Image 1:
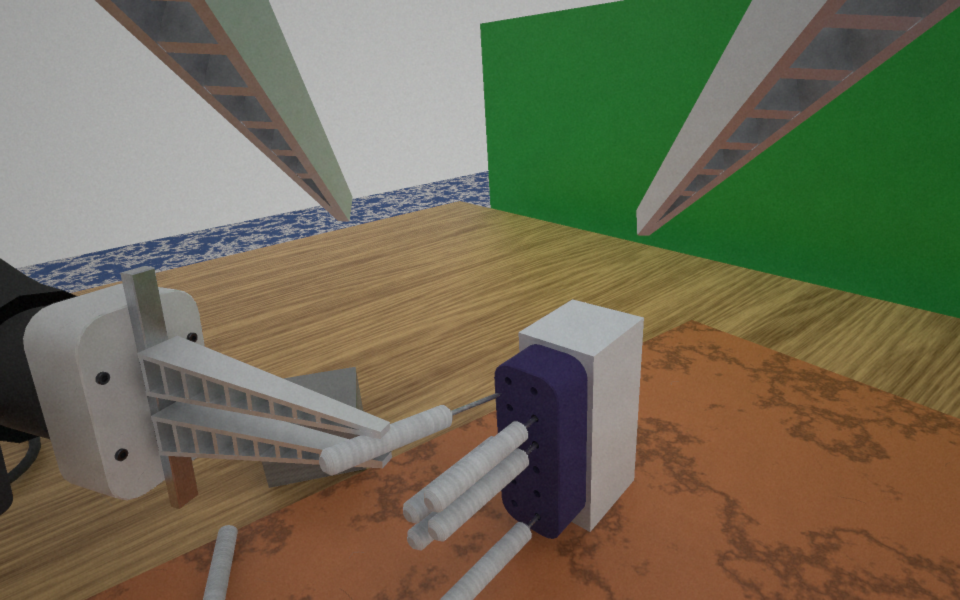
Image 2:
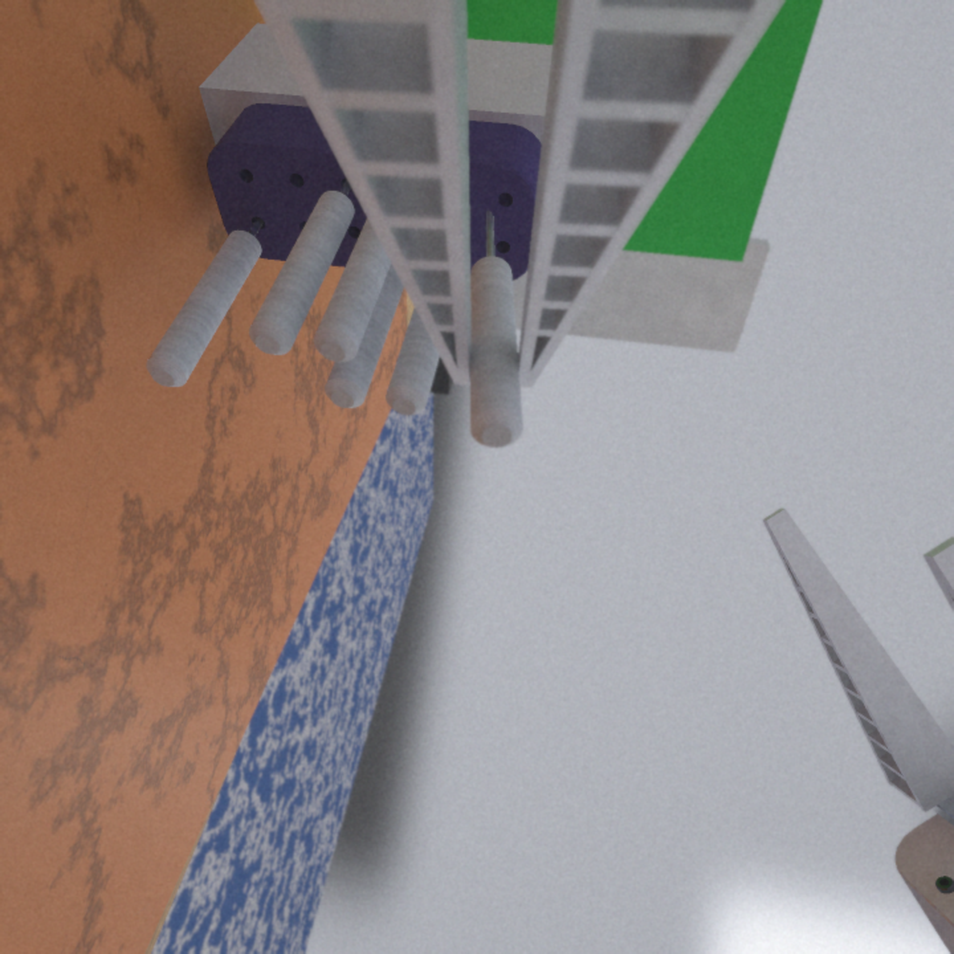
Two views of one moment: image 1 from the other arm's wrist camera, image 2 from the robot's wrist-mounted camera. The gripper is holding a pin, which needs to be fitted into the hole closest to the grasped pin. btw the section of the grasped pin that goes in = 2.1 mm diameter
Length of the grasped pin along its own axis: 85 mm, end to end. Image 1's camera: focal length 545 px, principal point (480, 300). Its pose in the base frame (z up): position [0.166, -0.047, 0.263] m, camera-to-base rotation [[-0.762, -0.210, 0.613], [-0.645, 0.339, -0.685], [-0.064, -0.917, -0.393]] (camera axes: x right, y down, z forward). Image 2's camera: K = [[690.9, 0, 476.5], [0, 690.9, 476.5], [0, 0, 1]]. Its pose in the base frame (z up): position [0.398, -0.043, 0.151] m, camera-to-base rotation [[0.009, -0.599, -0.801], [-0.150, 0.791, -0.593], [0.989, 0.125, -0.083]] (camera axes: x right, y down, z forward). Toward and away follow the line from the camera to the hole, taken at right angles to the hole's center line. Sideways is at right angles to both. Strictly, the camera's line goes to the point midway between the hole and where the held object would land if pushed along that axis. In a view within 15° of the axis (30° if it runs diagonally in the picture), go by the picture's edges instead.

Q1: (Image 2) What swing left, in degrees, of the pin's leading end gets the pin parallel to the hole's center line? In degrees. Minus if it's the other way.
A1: -8
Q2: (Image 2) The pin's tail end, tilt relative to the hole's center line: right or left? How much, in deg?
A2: 8 deg right
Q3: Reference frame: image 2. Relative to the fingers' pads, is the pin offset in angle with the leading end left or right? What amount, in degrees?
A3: 3 deg left
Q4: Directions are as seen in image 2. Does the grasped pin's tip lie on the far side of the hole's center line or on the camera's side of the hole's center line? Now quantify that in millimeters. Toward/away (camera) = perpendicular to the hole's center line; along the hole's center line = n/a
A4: 0.8 mm to the far side
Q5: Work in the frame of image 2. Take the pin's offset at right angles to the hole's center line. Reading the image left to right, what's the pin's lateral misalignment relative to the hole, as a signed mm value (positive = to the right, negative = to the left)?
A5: -3.6 mm
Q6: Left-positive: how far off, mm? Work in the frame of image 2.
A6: 3.6 mm
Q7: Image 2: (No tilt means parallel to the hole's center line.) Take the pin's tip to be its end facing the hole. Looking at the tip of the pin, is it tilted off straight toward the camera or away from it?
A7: Away
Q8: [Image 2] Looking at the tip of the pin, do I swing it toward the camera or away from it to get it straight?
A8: Toward
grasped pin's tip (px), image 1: (501, 393)
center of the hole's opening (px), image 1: (508, 381)
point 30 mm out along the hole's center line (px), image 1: (462, 413)
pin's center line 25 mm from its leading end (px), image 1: (457, 410)
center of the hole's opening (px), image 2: (505, 199)
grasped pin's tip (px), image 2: (488, 210)
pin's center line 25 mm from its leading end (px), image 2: (490, 259)
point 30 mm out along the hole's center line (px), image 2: (489, 268)
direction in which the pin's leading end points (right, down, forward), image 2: [0.00, -0.72, 0.69]
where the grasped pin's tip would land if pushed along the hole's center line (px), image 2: (491, 199)
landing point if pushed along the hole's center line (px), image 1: (508, 388)
